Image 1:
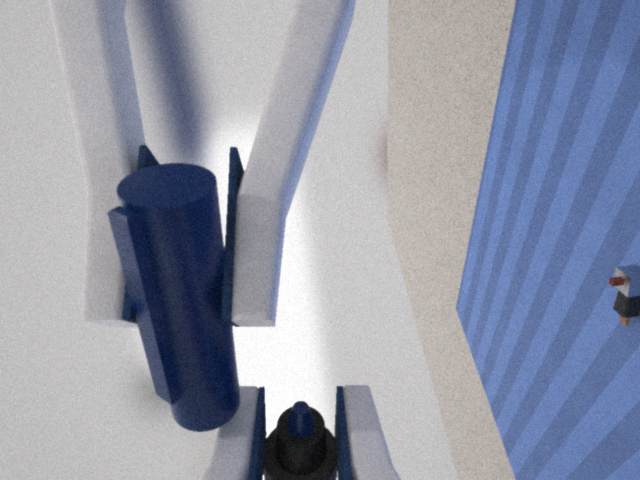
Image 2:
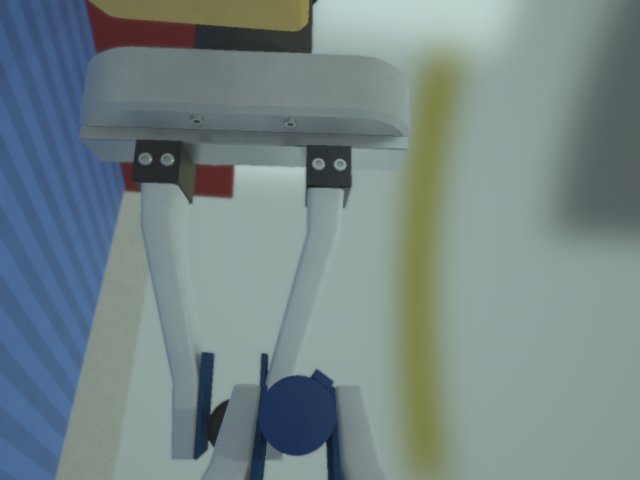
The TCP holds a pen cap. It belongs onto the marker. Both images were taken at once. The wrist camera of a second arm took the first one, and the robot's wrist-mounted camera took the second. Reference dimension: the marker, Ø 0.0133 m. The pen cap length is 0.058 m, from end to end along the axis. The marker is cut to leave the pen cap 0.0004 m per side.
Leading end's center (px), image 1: [206, 402]
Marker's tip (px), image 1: [300, 407]
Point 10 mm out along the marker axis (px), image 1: [300, 379]
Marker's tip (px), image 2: [227, 423]
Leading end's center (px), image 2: [296, 428]
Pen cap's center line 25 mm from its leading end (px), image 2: [297, 424]
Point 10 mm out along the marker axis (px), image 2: [223, 421]
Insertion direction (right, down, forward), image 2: [-0.04, 0.41, 0.91]
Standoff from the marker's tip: 0.2 mm
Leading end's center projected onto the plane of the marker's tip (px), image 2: [296, 429]
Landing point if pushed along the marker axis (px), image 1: [206, 402]
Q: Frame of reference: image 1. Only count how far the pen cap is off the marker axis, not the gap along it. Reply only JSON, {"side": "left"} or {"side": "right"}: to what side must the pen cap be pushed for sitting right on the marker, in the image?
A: {"side": "right"}
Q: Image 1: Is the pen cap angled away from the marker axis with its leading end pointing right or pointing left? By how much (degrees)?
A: 0°
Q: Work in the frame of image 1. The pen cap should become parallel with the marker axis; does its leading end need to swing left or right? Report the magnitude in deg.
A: 0°
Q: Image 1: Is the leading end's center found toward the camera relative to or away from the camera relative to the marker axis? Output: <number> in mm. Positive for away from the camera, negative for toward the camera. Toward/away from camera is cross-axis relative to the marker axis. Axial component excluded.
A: 5.0
